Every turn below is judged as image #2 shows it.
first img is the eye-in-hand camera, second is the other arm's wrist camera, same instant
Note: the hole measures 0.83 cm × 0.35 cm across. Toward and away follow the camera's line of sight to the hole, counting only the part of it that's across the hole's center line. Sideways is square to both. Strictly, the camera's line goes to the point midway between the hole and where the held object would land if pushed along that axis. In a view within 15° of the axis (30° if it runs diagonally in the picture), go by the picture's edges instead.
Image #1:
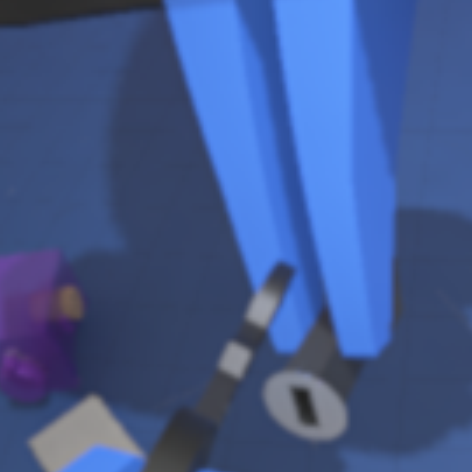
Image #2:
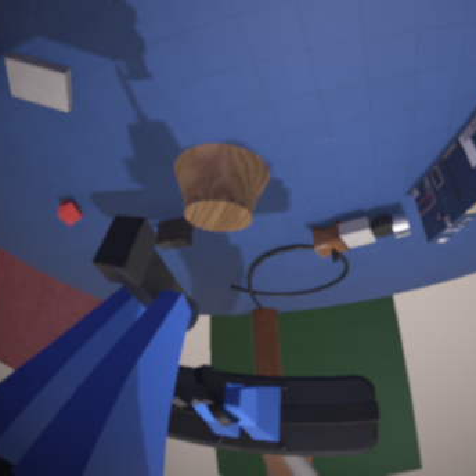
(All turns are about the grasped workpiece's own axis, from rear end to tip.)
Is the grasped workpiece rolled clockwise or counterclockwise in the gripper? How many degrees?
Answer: Counterclockwise, 30 deg

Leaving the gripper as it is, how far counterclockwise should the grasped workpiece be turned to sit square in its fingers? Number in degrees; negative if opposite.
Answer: -30

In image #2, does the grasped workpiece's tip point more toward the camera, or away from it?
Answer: Toward
